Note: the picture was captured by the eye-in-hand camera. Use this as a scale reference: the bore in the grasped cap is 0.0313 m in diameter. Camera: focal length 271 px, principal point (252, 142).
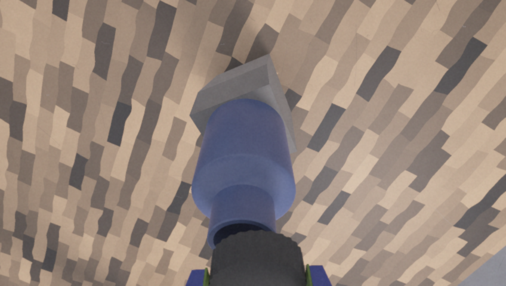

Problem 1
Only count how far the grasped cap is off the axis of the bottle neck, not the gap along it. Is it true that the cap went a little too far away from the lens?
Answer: Yes

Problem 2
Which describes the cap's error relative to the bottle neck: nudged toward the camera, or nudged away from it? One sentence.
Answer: It's nudged away from the camera.

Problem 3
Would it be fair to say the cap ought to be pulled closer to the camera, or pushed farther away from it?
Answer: pulled

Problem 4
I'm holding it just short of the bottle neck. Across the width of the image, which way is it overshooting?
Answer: To the right.
